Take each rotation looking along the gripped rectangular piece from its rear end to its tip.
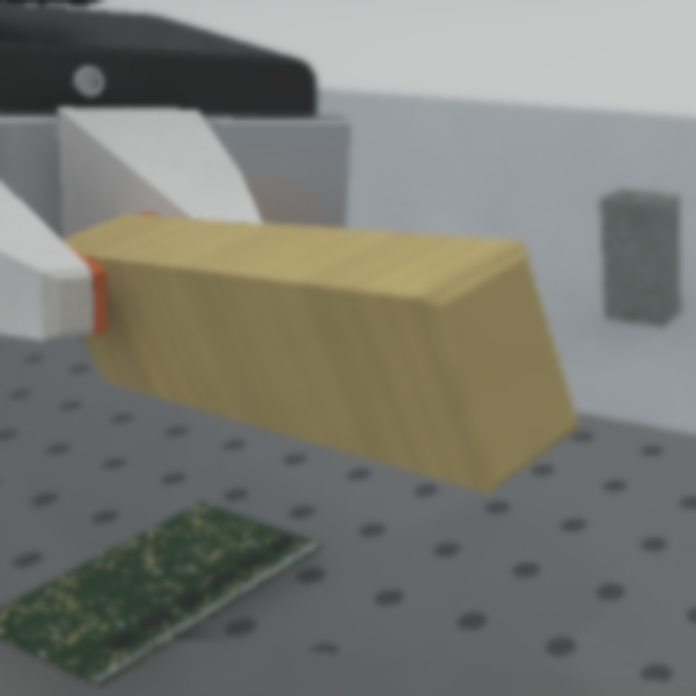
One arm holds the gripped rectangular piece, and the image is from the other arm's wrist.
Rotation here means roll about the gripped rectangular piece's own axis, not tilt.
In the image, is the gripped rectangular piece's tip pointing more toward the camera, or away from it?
Toward
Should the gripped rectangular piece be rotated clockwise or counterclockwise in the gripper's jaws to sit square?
Counterclockwise
